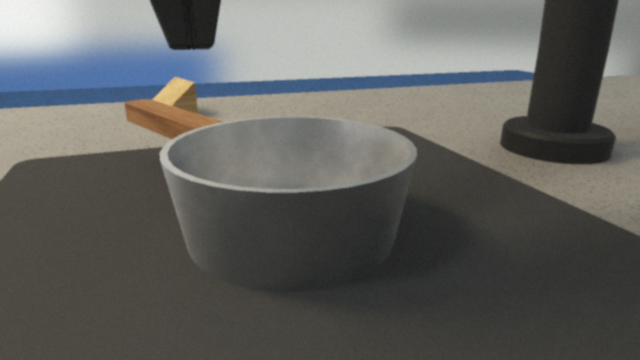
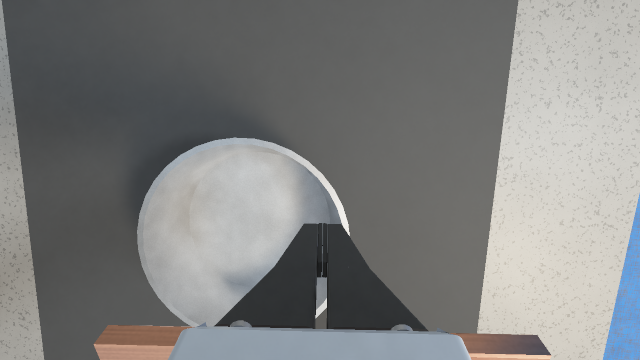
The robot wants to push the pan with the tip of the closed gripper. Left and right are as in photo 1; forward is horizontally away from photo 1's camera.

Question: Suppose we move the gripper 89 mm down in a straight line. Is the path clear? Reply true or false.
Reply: false
